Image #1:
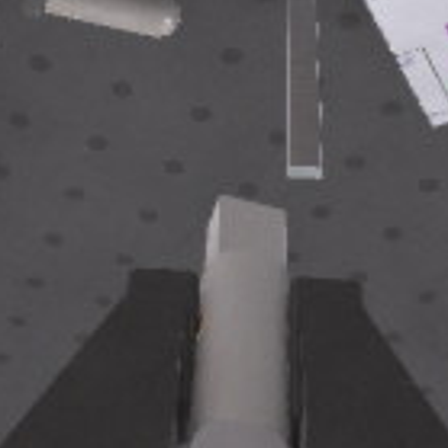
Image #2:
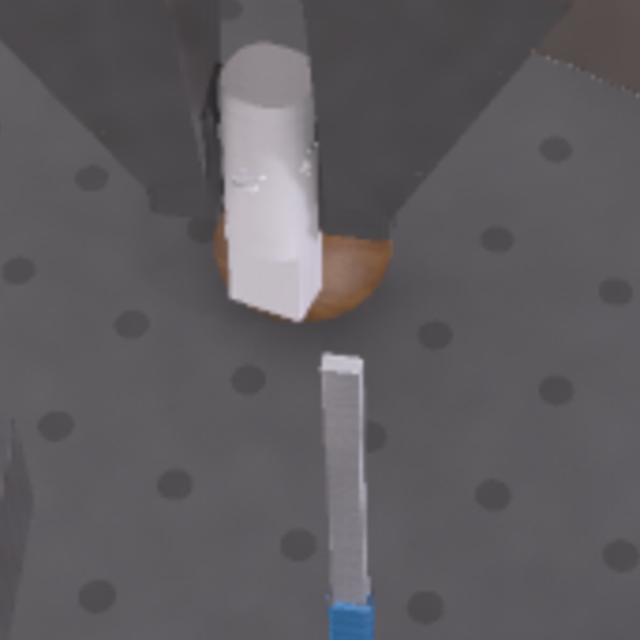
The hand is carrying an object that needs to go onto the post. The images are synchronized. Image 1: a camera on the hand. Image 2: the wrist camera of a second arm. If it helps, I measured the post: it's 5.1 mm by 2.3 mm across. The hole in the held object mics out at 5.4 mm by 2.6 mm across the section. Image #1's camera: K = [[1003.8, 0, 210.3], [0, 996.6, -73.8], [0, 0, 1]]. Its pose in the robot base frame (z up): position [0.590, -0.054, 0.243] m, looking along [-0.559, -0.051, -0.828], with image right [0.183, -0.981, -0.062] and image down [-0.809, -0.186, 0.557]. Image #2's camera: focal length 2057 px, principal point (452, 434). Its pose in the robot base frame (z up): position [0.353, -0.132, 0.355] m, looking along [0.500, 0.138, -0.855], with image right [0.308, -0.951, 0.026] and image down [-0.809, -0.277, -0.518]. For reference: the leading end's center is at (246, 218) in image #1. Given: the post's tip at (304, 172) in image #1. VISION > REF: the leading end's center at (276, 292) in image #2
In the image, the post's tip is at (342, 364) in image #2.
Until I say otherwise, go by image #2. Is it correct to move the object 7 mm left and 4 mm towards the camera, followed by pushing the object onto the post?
Not yet. That move goes the wrong way. Swing the object's tail end 7° towards the camera, pivoting on its leading end. Twist it 15° counterclockwise, as seen from its tail end. Shift the object 7 mm right and 4 mm towards the camera. Then guide it straight on.

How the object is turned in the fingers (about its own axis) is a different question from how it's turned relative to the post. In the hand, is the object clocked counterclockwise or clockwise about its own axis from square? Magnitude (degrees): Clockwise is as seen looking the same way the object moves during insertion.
Clockwise, 15°
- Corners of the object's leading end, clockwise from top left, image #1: (220, 192), (286, 209), (272, 243), (207, 227)
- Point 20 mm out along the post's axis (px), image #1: (306, 290)
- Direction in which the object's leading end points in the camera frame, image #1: [0.06, -0.45, 0.89]
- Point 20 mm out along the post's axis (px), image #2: (338, 268)
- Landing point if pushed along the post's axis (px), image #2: (280, 342)
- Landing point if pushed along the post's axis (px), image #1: (249, 159)
